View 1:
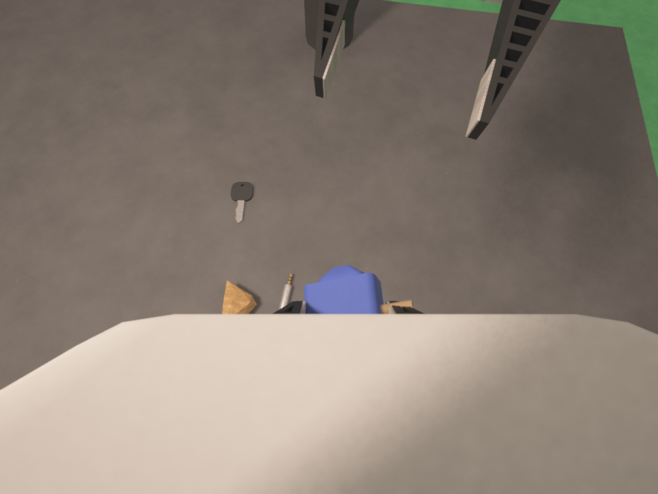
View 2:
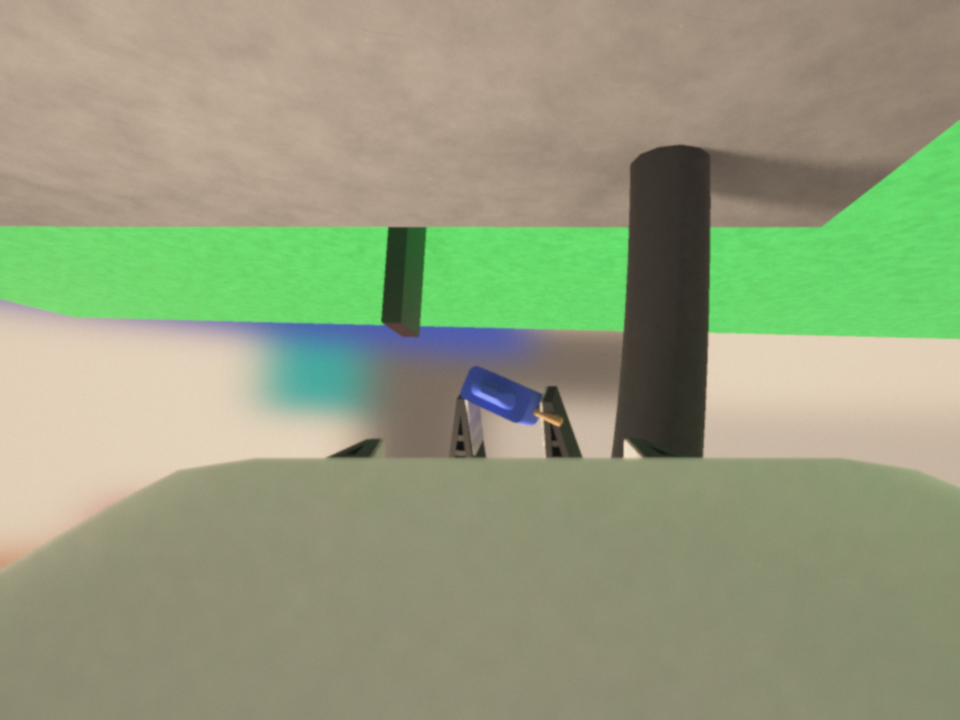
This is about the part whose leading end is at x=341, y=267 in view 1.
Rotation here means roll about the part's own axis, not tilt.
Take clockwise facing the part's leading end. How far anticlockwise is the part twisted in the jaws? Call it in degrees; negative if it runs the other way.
-22
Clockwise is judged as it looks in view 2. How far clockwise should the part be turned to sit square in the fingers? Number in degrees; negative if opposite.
-22
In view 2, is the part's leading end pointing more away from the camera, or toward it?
Toward
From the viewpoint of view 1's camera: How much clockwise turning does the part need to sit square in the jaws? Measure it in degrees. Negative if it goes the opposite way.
22
